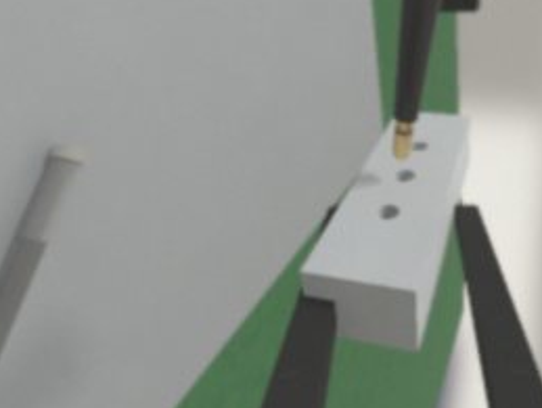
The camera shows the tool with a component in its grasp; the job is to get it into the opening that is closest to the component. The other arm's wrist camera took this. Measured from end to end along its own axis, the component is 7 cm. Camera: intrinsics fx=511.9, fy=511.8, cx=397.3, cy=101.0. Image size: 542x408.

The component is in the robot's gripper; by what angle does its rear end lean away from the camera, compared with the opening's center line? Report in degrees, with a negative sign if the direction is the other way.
-3
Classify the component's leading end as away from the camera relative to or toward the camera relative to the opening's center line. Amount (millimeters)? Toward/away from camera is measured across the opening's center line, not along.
1.1 mm toward
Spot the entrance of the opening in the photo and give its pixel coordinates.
[404, 175]
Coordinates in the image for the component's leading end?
[400, 156]
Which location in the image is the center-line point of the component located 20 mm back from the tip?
[409, 86]
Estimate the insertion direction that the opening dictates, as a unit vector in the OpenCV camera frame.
[0.04, 0.91, 0.42]
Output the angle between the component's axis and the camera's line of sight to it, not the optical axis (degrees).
56
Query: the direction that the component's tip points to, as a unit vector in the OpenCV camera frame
[-0.10, 0.88, 0.47]
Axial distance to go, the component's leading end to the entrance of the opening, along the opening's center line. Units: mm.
6.6 mm
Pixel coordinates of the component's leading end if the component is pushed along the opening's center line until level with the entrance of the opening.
[401, 177]
